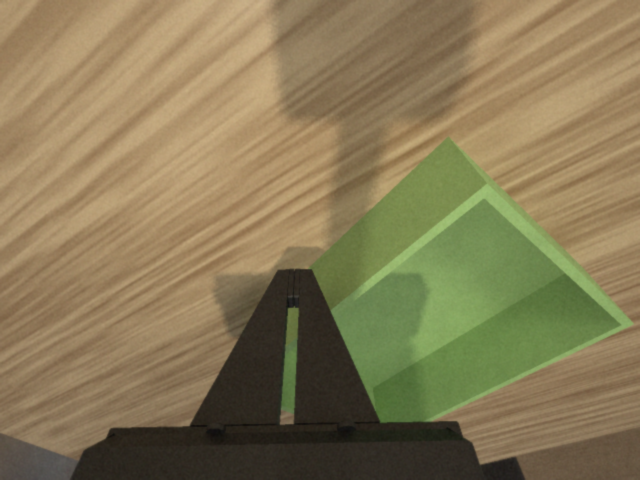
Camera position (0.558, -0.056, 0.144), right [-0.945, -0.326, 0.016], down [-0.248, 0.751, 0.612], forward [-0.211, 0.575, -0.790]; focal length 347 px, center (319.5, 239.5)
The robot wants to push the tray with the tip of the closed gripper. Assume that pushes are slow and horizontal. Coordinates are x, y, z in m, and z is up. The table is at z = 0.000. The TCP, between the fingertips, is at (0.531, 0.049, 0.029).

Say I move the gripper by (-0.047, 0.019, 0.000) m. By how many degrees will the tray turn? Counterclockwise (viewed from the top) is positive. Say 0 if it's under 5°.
0
